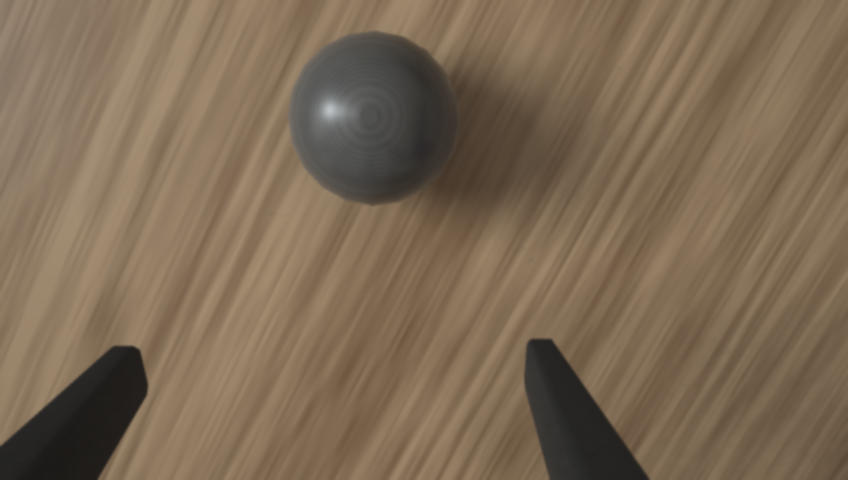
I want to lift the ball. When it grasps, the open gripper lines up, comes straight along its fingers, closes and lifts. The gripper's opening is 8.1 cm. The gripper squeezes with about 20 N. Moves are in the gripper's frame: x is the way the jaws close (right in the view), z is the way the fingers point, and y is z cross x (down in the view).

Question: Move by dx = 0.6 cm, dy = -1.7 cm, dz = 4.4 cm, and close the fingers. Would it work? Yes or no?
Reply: No

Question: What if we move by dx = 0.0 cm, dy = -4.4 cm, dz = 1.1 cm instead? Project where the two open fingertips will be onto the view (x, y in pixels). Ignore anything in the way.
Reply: (123, 150) and (529, 146)
